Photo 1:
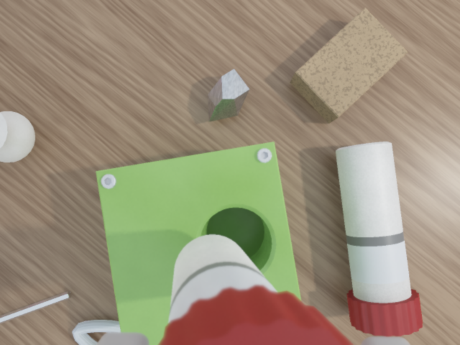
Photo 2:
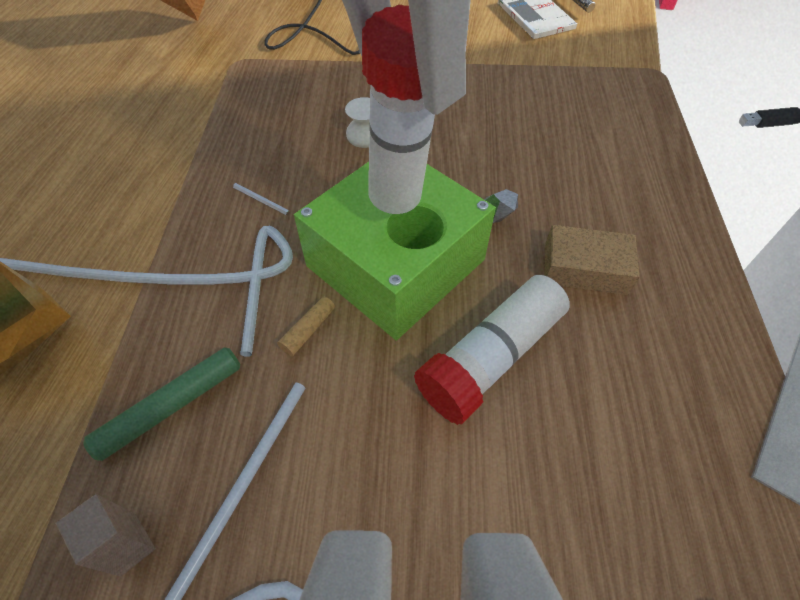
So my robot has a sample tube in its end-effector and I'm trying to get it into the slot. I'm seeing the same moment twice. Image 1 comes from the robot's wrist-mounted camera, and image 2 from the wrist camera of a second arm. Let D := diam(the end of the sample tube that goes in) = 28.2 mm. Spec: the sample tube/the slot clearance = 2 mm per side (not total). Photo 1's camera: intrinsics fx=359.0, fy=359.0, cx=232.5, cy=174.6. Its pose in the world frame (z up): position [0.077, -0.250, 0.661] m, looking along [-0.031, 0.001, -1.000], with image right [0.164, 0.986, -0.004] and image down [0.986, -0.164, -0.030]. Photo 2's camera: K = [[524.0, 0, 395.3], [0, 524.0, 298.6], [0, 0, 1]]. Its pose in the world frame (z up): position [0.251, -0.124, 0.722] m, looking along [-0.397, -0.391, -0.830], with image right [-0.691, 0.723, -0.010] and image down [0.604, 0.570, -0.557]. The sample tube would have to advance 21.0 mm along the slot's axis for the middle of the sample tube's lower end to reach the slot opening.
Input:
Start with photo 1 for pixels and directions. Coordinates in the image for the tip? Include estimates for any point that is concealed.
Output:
(211, 271)
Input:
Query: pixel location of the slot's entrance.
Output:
(235, 244)
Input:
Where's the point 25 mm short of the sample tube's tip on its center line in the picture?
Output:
(217, 291)
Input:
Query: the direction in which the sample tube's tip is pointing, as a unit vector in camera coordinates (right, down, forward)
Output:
[-0.14, 0.01, 0.99]
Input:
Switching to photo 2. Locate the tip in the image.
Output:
(394, 193)
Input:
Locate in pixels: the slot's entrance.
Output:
(415, 224)
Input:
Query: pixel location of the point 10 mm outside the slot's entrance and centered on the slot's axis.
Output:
(415, 212)
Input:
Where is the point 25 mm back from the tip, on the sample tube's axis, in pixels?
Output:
(397, 160)
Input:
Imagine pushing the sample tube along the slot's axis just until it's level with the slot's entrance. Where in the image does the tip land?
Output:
(395, 220)
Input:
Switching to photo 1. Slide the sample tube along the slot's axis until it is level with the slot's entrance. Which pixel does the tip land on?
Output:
(214, 259)
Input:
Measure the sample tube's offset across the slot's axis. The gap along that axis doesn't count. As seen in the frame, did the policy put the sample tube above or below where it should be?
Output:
Below
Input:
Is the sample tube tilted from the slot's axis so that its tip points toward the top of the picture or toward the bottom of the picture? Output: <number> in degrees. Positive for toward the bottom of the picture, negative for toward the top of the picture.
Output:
-1.1
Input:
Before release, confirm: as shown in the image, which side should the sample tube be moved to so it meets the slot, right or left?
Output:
Right
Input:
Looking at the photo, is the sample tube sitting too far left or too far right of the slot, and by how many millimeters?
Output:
Too far left, 9.3 mm
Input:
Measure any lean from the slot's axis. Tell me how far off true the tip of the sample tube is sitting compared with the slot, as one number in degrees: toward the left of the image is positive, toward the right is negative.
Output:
8.0°
